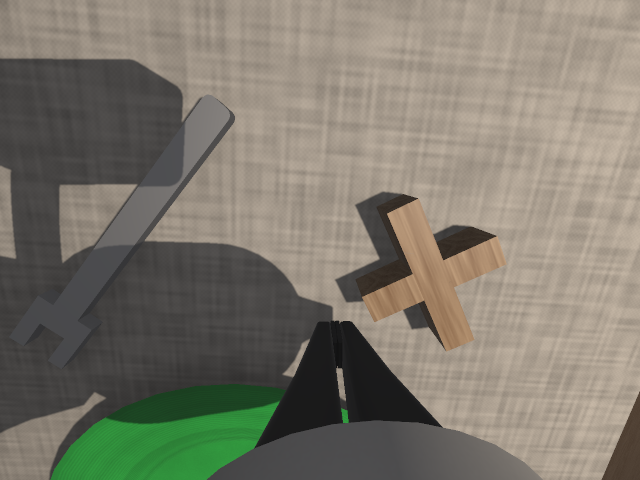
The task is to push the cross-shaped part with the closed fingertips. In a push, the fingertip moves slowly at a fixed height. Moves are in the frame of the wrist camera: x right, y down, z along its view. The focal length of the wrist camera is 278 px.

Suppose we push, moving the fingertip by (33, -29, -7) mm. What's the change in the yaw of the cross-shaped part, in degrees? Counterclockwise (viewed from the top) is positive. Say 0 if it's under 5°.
-15

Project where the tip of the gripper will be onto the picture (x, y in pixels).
(403, 277)

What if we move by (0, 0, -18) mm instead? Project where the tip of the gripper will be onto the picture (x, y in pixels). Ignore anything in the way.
(336, 345)

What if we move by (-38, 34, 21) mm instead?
(268, 378)

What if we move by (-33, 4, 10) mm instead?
(272, 333)
